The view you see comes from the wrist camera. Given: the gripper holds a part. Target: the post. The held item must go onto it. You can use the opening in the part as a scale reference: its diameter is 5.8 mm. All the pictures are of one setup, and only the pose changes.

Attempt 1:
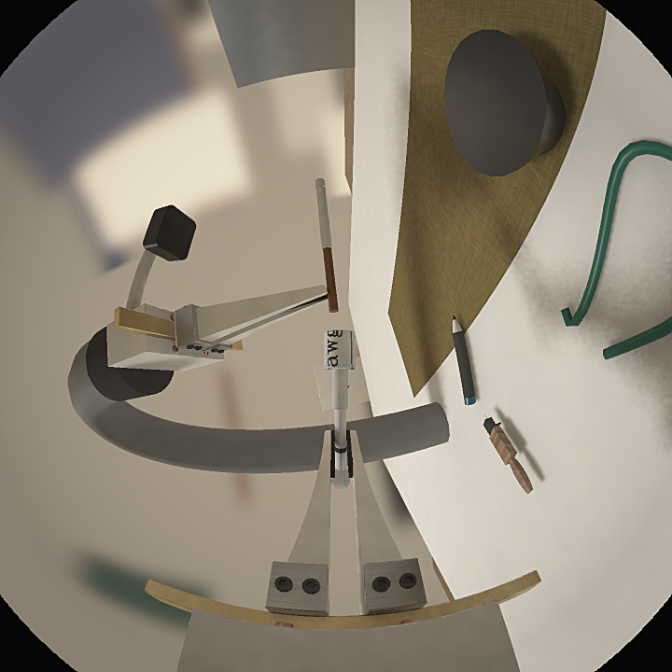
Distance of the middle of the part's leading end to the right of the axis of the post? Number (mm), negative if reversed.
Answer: 2
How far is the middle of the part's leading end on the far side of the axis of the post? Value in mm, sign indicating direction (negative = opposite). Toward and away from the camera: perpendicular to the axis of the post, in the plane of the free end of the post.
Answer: 1

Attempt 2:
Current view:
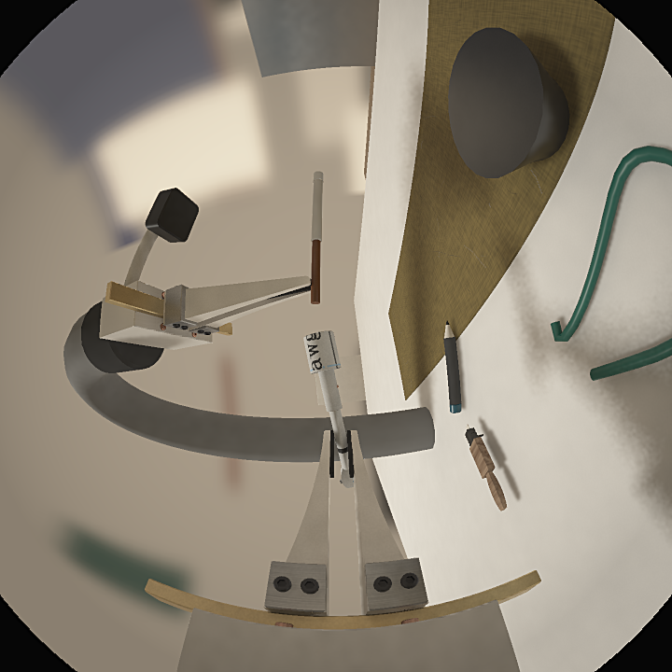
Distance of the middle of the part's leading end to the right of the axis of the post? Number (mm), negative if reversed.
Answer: 2
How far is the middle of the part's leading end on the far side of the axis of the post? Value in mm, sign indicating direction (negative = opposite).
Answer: 1

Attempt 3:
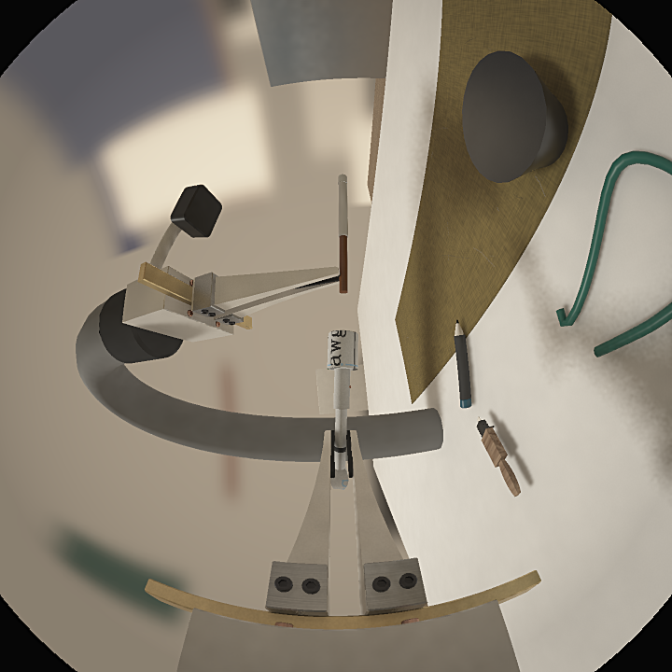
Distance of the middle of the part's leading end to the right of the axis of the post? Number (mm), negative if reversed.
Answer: 0
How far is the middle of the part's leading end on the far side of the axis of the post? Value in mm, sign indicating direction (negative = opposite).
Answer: -4

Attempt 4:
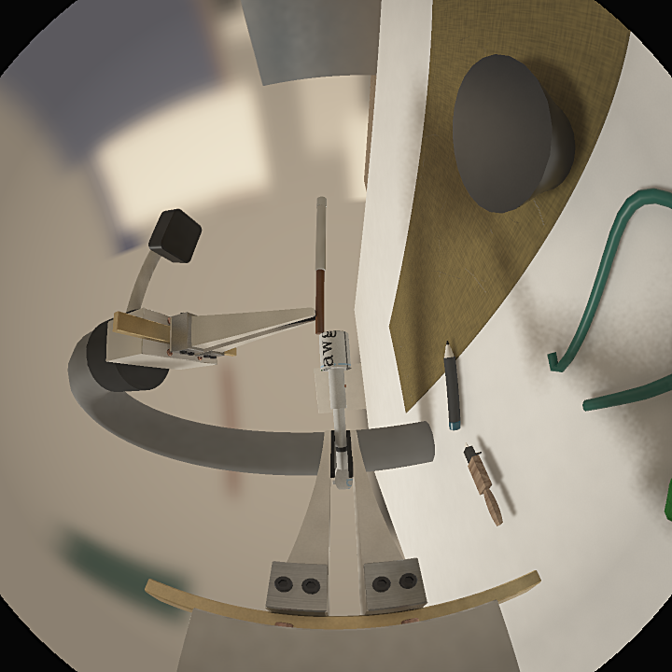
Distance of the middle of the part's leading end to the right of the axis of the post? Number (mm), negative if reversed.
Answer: 8

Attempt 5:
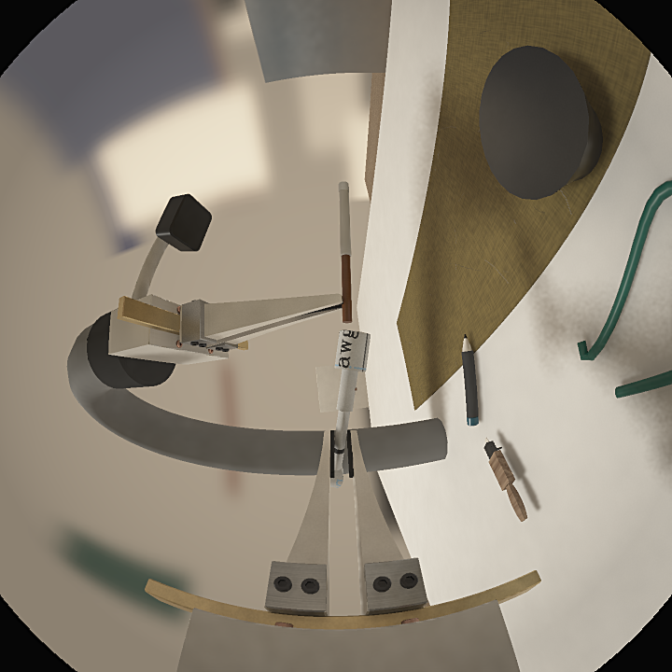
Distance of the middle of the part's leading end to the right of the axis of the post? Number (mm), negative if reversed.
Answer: 4
